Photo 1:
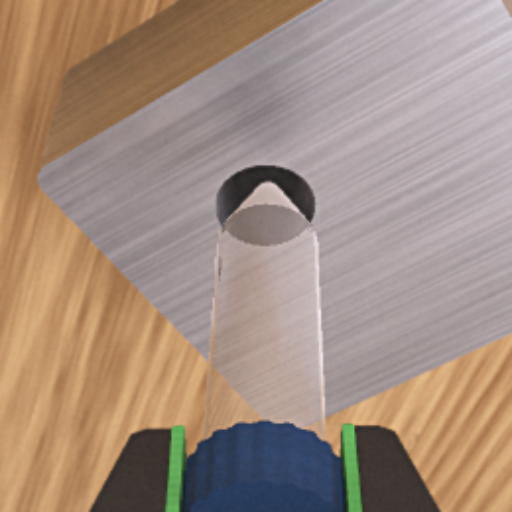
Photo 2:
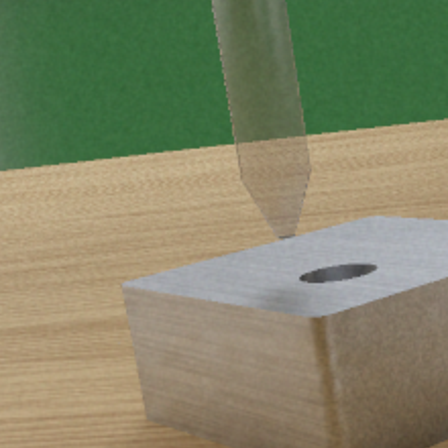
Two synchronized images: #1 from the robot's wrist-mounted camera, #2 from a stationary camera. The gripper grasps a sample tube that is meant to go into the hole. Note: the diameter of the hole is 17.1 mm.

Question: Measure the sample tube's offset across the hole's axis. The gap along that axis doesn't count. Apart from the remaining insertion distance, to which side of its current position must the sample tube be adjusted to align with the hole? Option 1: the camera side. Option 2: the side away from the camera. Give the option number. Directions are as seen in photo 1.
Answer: 2
